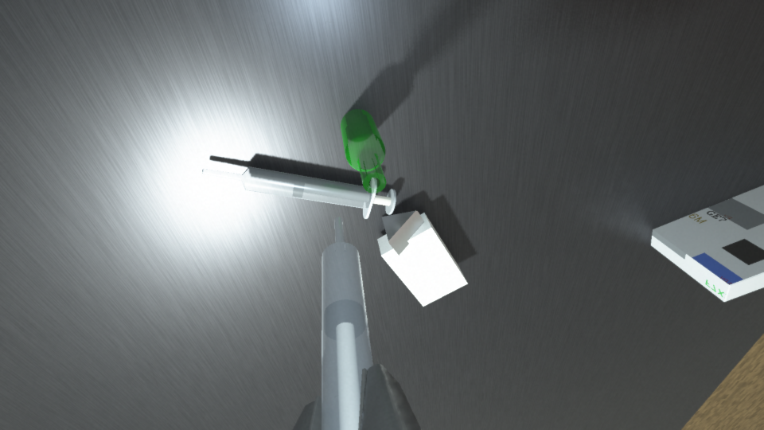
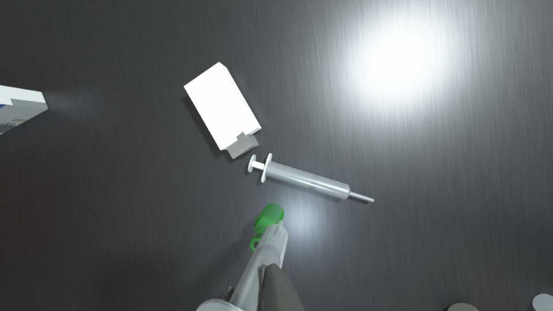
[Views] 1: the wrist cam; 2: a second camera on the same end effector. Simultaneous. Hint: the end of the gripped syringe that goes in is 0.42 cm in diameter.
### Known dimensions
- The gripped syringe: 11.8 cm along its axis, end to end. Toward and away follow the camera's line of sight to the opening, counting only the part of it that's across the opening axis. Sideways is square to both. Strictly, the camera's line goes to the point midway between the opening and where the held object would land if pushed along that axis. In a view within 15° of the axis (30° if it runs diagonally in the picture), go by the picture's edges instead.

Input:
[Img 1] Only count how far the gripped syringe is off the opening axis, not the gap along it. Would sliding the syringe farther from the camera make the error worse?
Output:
Yes
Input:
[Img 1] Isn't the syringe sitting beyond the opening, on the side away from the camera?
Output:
Yes
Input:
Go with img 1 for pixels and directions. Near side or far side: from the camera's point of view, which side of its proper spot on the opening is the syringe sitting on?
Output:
Far side
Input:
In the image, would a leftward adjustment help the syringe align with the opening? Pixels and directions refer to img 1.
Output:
No
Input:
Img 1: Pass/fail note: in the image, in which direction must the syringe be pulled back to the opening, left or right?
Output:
Right
